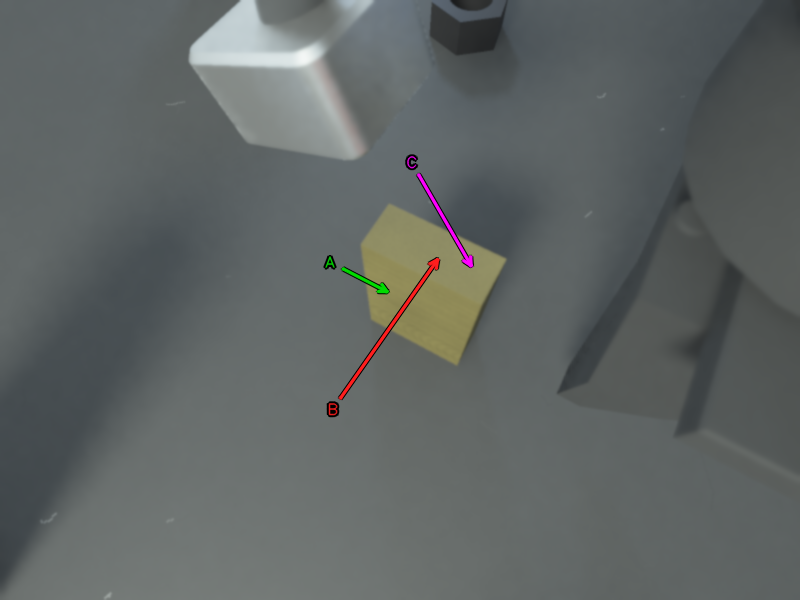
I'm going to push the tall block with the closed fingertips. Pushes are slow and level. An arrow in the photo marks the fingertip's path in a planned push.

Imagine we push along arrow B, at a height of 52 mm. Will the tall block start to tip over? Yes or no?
Yes
